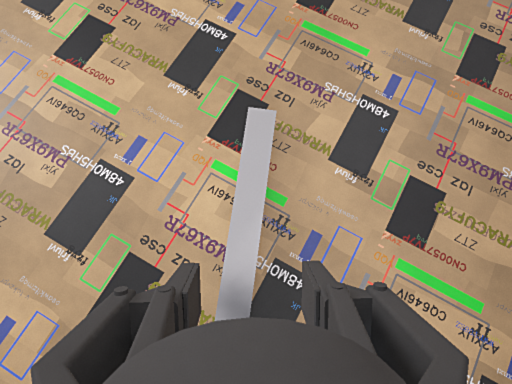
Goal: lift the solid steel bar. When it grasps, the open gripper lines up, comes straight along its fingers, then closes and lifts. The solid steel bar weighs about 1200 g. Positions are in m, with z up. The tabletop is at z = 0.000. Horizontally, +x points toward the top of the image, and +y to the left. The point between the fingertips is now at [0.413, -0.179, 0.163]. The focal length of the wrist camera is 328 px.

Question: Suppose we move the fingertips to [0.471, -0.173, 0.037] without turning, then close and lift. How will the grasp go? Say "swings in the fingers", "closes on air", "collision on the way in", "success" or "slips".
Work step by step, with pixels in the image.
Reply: Open fingertips: [218, 218] and [270, 217]
Their height above the table: 0.037 m
Way in: clear.
Between the pads: nothing. They close 0.008 m short of it.
Answer: closes on air
